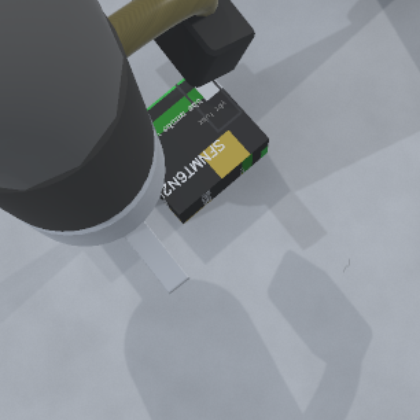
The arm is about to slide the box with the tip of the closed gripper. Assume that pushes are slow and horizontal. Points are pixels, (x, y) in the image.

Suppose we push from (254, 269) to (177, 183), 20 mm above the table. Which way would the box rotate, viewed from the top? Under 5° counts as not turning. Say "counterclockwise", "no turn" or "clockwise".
clockwise
